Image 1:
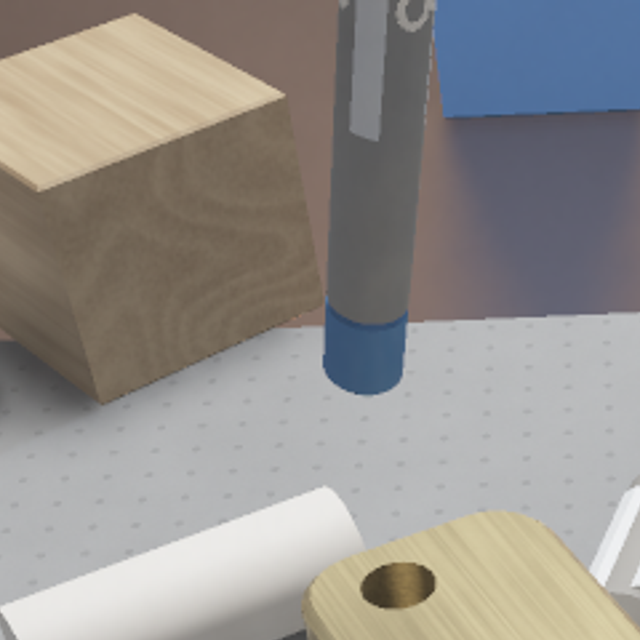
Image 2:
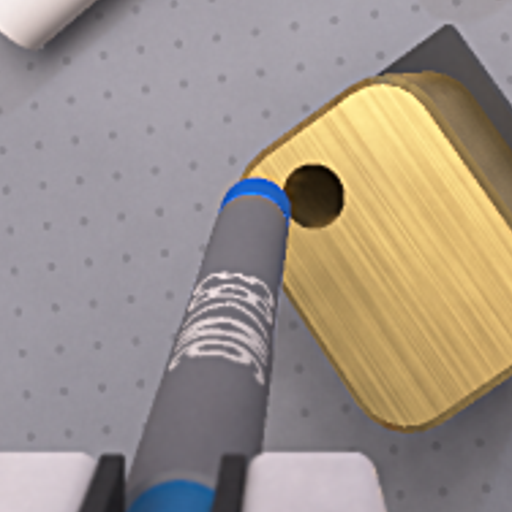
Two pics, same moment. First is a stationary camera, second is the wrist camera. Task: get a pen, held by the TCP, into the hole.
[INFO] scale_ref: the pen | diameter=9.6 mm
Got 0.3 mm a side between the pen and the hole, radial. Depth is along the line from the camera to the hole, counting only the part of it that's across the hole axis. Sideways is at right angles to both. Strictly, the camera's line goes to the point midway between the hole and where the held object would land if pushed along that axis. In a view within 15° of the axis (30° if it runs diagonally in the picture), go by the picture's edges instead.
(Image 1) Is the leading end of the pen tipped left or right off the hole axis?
left

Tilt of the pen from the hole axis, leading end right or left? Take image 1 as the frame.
left

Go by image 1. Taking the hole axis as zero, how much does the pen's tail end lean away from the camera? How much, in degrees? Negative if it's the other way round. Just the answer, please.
-11

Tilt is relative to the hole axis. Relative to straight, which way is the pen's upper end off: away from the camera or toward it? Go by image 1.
Its upper end is off toward the camera.

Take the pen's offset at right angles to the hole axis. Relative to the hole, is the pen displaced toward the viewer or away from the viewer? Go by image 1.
Away from the viewer

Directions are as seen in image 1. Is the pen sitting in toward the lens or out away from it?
out
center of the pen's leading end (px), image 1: [362, 374]
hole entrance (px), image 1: [398, 585]
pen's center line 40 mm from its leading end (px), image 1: [382, 67]
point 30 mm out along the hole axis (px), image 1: [364, 386]
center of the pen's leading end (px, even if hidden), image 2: [255, 210]
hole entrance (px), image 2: [313, 196]
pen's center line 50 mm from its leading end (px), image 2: [229, 326]
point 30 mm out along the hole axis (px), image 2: [260, 217]
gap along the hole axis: 31.1 mm
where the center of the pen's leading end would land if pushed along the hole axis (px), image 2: [311, 189]
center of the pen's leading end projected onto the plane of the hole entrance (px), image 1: [398, 580]
